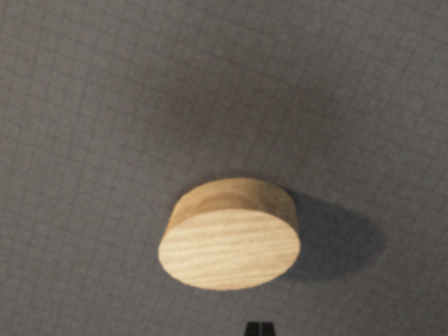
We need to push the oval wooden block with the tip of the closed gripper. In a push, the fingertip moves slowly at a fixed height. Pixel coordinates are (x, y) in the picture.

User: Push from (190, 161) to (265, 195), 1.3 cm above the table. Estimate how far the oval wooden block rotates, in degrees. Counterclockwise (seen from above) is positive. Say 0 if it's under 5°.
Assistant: -15
